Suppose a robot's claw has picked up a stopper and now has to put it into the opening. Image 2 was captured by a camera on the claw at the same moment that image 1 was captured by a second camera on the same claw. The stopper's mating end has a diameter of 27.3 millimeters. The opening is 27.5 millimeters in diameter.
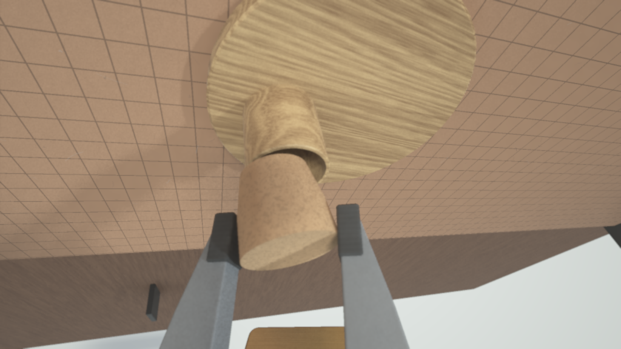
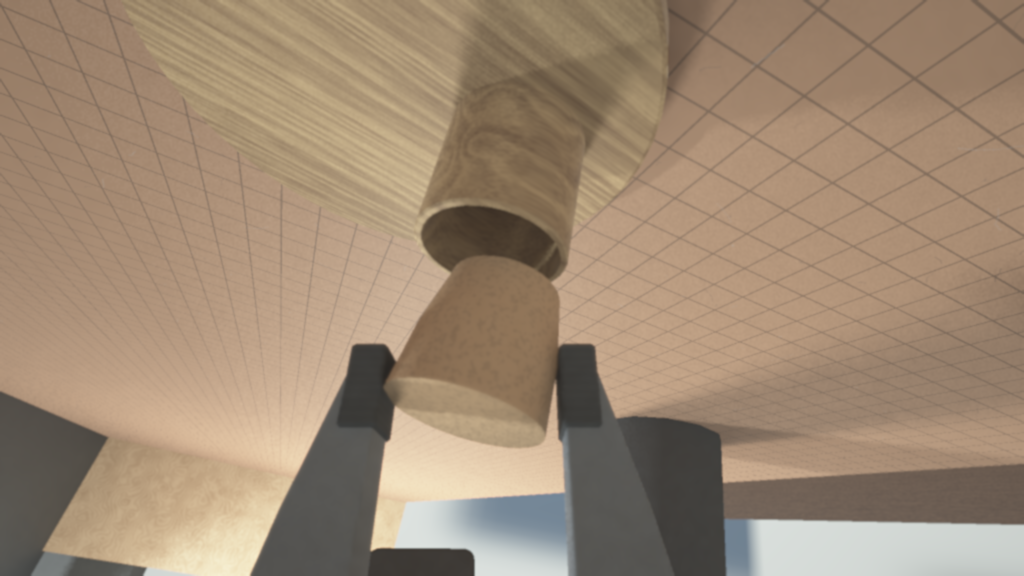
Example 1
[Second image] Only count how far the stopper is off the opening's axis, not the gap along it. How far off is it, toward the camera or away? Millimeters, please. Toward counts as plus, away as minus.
-6.4 mm
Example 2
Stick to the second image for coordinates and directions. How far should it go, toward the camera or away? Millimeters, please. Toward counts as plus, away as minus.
+6.4 mm
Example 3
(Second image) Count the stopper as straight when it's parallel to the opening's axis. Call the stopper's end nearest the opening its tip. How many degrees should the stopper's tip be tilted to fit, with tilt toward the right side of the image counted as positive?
-5.4°
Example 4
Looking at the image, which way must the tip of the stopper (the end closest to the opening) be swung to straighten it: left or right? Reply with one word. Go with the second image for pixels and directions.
left
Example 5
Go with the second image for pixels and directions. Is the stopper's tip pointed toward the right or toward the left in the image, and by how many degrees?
Toward the right, 5.4°
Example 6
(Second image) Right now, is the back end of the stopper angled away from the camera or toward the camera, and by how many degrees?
Toward the camera, 3.2 degrees
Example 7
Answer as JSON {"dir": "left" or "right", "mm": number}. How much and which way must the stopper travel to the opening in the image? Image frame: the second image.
{"dir": "left", "mm": 4.7}
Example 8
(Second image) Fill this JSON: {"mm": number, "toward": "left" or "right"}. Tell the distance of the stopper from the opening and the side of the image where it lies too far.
{"mm": 4.7, "toward": "right"}
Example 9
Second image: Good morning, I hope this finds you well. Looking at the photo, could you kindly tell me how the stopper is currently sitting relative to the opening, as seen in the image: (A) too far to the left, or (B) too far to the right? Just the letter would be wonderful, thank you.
B
